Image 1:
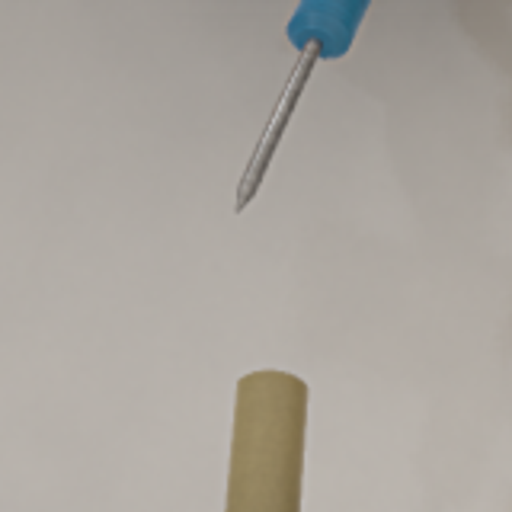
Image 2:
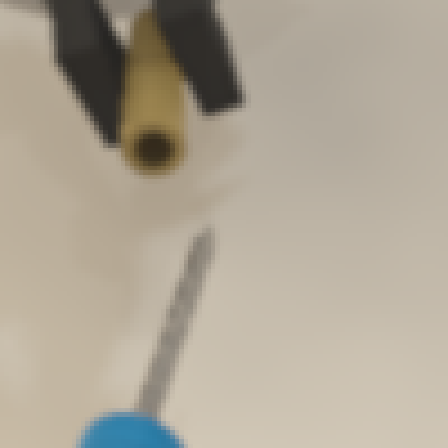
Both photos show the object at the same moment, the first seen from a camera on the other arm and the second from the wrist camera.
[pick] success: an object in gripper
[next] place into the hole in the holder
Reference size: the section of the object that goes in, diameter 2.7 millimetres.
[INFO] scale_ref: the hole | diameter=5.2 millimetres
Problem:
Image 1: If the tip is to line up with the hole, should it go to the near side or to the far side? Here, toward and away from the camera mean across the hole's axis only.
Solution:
Near side
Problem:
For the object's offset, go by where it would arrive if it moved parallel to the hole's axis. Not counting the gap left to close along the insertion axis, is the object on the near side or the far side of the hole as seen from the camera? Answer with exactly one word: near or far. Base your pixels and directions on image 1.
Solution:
far
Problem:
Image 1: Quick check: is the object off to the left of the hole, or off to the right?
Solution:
It's off to the left.
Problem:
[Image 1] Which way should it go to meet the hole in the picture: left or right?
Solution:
Right
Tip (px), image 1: x=236, y=212
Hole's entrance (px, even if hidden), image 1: x=272, y=385
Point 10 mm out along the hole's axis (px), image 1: x=278, y=314
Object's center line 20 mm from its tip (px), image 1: x=281, y=114
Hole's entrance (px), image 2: x=153, y=149
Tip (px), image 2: x=210, y=228
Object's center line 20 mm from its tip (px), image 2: x=175, y=329
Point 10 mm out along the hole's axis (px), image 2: x=153, y=180
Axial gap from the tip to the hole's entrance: 27 mm
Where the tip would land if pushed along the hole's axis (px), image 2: x=204, y=140
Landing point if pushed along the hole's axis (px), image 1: x=217, y=387
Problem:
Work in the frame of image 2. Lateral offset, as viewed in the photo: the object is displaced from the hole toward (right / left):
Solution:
Right
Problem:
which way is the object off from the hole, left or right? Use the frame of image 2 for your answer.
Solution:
right
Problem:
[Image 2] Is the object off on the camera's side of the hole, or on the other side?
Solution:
the camera's side
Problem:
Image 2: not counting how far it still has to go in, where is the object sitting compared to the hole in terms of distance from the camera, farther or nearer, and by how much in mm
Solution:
nearer, 1 mm
